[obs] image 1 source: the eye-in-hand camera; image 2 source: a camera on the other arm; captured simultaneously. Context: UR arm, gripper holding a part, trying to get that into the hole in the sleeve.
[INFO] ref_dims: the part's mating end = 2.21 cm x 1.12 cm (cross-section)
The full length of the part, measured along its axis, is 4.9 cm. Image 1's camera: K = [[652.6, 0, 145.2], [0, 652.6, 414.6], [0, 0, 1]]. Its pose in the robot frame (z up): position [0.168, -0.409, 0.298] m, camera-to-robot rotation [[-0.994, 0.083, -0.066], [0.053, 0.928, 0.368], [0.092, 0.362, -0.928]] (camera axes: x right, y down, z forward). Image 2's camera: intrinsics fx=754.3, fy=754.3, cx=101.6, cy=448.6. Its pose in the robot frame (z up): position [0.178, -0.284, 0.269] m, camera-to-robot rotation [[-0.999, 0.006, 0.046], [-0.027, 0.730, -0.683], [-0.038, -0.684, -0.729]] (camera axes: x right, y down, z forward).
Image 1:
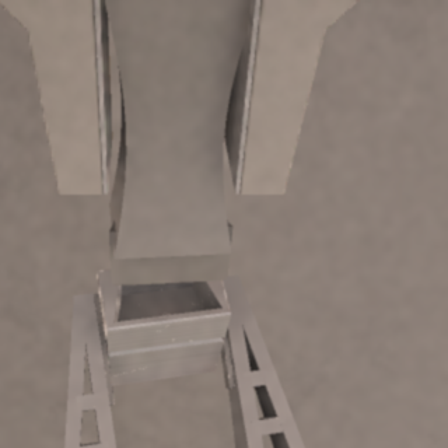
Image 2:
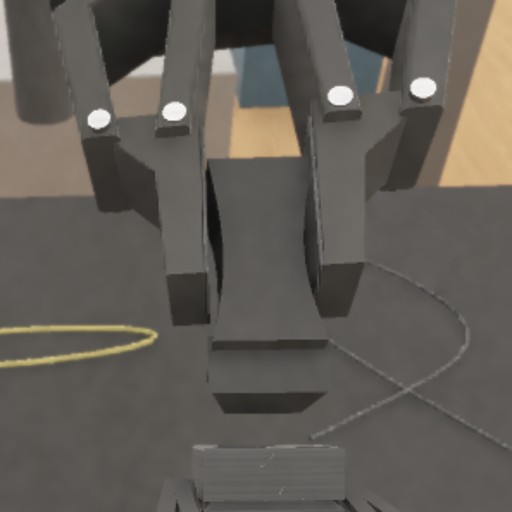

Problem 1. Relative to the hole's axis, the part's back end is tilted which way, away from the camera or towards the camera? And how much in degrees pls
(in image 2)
20° away

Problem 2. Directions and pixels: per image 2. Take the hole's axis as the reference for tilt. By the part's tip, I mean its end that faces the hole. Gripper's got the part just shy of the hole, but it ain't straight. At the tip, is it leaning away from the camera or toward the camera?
Toward

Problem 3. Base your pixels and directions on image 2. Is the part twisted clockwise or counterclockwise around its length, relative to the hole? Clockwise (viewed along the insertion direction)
Clockwise

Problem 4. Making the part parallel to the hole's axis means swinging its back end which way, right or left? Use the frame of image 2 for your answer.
Right
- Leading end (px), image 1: (166, 267)
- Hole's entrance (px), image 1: (163, 291)
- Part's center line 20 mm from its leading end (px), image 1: (169, 168)
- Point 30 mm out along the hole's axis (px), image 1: (173, 188)
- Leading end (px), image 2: (265, 403)
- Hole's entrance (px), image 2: (265, 446)
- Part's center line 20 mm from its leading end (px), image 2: (260, 309)
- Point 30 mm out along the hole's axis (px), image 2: (265, 287)
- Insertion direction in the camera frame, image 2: [0.01, 1.00, 0.04]
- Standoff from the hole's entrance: 0.0082 m
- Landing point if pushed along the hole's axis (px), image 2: (265, 446)
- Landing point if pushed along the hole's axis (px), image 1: (164, 290)
